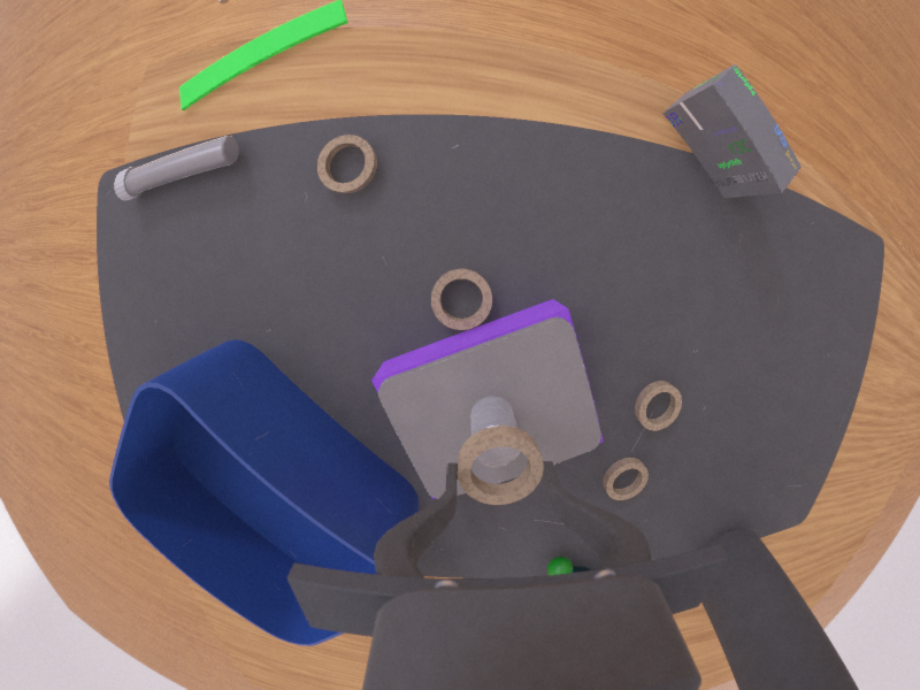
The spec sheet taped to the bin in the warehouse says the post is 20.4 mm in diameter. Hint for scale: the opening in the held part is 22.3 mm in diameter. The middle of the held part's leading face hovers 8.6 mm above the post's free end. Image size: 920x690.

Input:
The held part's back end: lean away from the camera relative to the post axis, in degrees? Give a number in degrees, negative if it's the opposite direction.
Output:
0
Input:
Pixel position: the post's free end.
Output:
(497, 449)
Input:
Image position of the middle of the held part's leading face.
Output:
(499, 461)
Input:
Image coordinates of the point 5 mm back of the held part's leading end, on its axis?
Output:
(500, 468)
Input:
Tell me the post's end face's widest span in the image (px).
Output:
41 px
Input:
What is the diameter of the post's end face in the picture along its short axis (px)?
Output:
34 px
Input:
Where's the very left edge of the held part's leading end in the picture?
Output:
(458, 467)
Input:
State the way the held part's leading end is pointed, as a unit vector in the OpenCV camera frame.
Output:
[0.01, -0.27, 0.96]
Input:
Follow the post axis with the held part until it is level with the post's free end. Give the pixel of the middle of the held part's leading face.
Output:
(497, 449)
